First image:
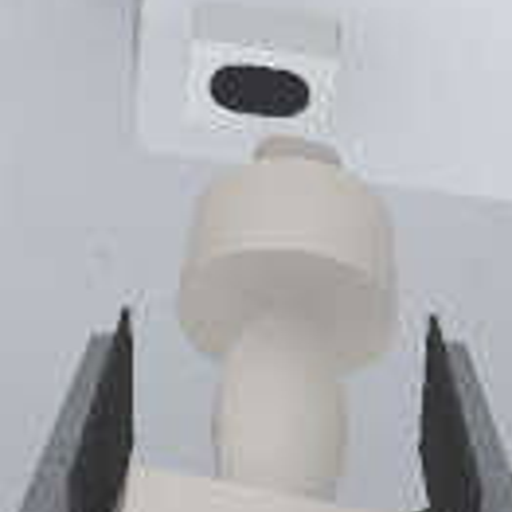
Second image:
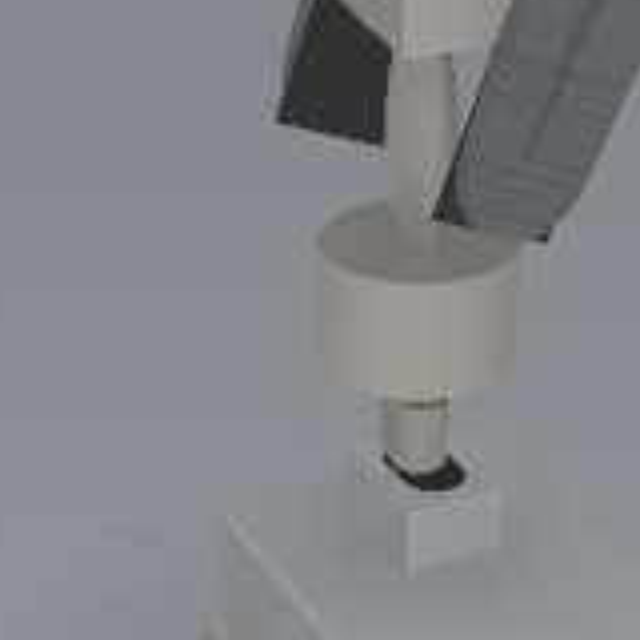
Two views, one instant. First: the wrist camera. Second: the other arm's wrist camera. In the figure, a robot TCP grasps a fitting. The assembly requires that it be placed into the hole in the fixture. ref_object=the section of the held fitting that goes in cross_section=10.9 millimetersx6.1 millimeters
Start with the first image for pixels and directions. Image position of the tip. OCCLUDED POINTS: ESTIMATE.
[297, 155]
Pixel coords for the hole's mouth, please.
[259, 91]
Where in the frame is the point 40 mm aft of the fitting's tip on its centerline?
[279, 436]
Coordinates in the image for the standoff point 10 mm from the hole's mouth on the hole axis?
[254, 144]
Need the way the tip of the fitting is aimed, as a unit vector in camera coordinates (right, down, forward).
[0.04, -0.65, 0.76]
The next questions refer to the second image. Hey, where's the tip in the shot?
[412, 452]
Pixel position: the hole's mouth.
[424, 466]
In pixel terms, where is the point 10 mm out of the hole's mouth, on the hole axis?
[427, 390]
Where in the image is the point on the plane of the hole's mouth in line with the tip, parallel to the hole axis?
[411, 496]
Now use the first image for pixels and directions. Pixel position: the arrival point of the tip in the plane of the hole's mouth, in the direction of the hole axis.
[298, 125]
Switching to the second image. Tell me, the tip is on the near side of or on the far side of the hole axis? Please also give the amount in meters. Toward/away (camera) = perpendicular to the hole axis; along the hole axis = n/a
near side, 0.0072 m
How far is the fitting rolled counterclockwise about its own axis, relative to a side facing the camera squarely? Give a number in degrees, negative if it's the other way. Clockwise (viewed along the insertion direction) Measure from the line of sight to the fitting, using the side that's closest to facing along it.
+20
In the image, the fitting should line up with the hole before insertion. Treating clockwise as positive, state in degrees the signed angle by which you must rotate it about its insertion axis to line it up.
-8°
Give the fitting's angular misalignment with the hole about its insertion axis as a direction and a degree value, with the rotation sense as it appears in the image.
clockwise 8 deg
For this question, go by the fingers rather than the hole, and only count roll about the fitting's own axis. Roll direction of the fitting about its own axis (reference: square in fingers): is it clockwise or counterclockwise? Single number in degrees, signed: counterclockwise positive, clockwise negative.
-15
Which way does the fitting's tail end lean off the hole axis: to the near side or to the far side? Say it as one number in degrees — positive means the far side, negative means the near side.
0
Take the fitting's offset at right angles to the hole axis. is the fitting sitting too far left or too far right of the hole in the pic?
too far left
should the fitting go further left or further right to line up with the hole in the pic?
further right
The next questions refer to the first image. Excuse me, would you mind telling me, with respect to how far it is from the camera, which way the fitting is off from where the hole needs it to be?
Too far from the camera
